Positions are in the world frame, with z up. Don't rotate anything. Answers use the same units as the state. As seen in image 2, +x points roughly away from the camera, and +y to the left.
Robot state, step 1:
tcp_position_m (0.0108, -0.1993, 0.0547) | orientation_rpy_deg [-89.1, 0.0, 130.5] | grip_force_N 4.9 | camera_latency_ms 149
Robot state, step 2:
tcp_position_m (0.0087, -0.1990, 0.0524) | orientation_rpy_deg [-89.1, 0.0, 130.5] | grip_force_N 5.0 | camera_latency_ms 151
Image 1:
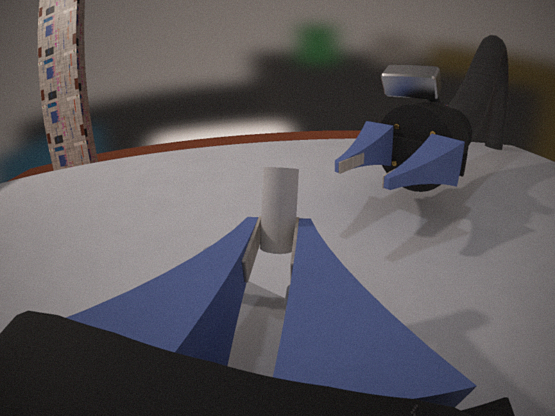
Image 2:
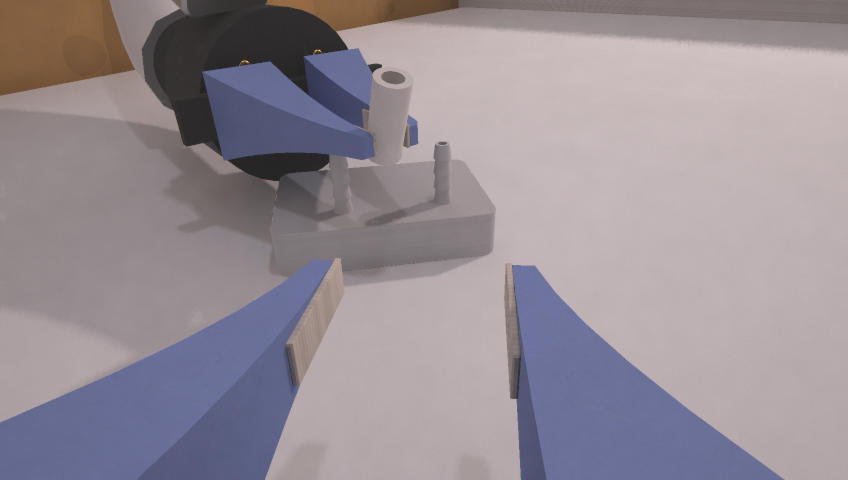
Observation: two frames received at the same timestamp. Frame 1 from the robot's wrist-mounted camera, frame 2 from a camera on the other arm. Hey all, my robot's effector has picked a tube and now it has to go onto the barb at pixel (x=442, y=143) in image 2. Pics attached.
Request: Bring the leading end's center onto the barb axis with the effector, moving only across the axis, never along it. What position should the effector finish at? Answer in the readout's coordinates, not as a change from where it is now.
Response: (0.0260, -0.2201, 0.0524)
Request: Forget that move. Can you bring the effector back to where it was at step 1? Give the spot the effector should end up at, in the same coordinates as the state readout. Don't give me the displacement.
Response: (0.0108, -0.1993, 0.0547)
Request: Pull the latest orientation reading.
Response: [-89.1, 0.0, 130.5]
